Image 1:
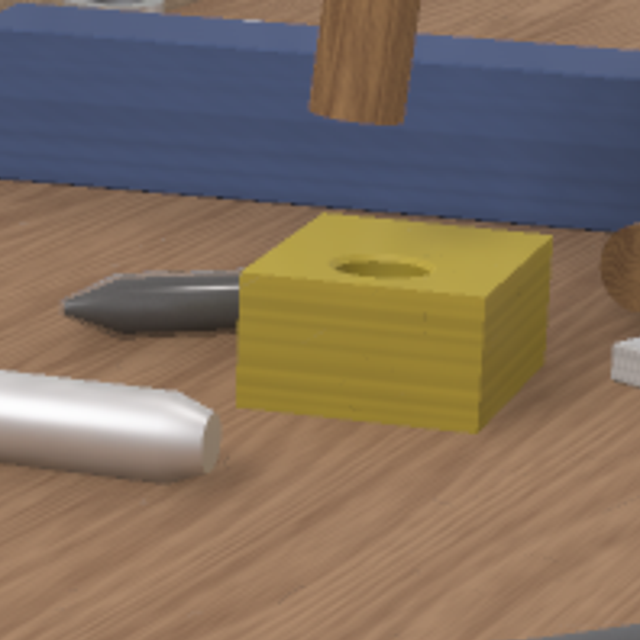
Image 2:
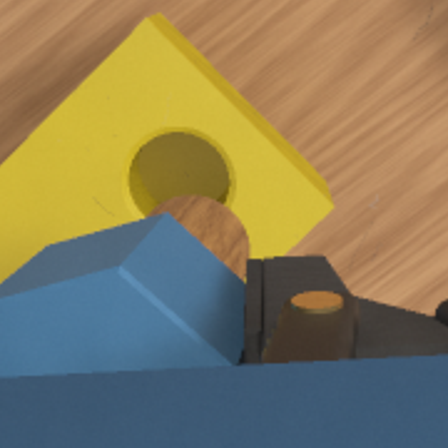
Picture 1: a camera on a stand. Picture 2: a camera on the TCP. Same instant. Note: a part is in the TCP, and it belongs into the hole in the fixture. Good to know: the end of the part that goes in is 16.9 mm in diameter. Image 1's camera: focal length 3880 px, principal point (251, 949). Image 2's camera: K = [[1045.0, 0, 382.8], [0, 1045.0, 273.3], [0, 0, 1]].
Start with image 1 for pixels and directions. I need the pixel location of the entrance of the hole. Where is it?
(382, 265)
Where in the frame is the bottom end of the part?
(356, 115)
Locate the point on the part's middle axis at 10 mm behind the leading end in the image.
(363, 58)
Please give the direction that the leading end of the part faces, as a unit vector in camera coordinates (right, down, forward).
[-0.13, 0.93, 0.35]
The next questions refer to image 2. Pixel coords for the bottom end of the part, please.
(193, 250)
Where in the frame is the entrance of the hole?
(178, 183)
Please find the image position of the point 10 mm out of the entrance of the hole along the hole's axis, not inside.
(174, 195)
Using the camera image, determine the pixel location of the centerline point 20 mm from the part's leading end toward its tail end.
(168, 288)
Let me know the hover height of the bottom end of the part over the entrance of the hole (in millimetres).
25.9
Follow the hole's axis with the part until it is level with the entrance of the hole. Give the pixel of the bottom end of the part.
(202, 212)
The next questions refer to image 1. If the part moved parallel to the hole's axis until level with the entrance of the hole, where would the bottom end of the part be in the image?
(349, 261)
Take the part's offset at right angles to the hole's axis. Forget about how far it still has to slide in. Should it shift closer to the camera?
Yes
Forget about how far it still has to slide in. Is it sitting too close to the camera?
No
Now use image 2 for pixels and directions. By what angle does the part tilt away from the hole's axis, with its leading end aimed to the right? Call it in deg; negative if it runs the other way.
6
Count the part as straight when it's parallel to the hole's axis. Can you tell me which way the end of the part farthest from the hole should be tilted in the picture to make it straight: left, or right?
Right
